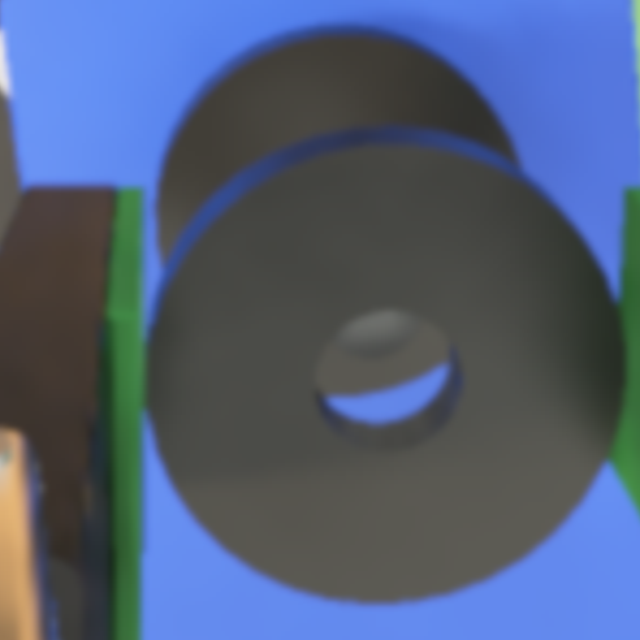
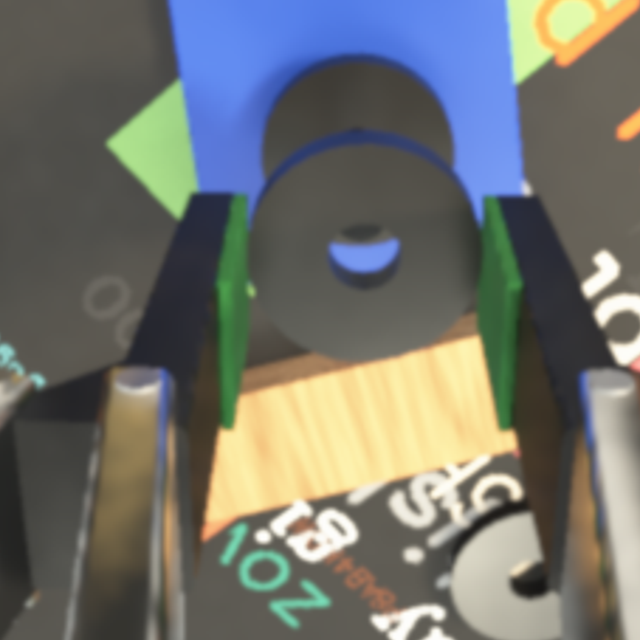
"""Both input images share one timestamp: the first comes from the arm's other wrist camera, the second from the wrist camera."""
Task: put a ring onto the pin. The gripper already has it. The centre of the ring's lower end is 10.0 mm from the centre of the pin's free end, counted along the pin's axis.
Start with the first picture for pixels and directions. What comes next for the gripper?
It's lined up and straight, so slide it straight on.
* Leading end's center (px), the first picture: (379, 354)
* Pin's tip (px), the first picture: (372, 308)
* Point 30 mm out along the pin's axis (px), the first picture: (417, 441)
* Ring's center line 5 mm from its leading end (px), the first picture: (386, 376)
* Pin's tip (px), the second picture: (360, 217)
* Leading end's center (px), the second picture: (364, 239)
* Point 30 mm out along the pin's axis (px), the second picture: (363, 301)
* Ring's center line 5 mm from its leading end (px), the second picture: (364, 253)
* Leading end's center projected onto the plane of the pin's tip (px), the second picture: (363, 214)
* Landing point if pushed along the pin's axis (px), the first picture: (366, 315)
